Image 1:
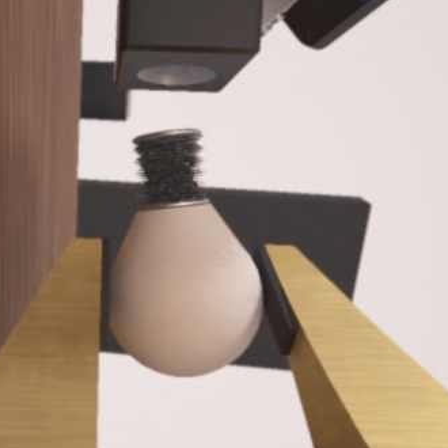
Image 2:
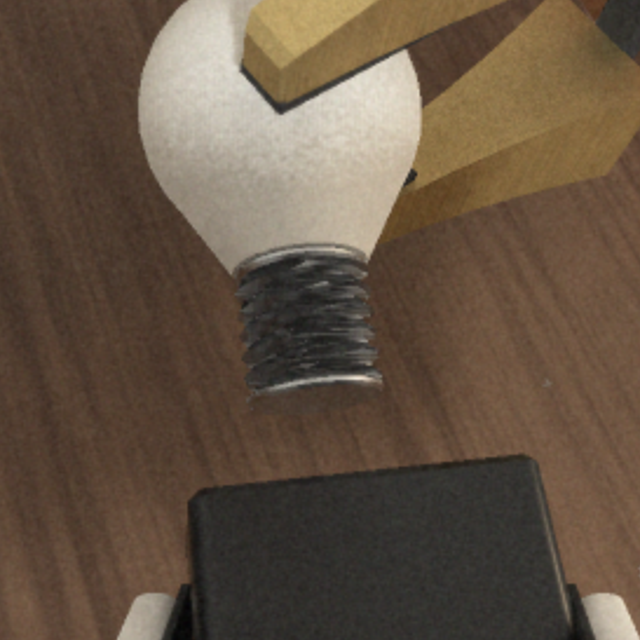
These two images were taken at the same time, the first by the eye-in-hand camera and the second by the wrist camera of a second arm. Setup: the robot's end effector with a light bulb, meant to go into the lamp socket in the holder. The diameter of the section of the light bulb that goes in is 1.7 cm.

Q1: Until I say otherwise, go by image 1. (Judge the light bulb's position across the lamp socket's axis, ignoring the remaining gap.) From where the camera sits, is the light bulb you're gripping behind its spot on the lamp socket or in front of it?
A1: Behind
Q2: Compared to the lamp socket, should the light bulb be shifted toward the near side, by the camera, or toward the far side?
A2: Toward the near side, 0.6 mm.
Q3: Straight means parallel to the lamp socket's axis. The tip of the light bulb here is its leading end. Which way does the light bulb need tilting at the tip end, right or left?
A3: Right
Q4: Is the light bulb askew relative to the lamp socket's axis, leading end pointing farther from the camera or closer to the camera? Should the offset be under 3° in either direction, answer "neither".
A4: neither
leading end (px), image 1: (166, 134)
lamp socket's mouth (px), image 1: (176, 75)
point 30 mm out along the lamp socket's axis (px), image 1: (170, 207)
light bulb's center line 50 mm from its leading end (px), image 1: (186, 345)
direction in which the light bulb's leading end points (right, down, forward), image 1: [-0.11, -0.99, -0.08]
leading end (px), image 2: (316, 400)
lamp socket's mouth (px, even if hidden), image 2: (341, 505)
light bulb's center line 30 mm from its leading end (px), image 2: (289, 174)
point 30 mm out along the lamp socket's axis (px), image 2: (307, 270)
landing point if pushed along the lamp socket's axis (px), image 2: (331, 509)
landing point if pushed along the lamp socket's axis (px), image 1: (169, 76)
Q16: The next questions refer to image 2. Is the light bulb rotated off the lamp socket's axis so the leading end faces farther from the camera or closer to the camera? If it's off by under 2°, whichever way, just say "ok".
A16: farther
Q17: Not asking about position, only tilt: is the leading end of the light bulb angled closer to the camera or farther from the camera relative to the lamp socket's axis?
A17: farther
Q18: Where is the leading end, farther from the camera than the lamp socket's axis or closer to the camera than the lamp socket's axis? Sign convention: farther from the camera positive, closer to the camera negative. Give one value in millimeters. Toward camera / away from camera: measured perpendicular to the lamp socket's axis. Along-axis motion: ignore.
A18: 1.5
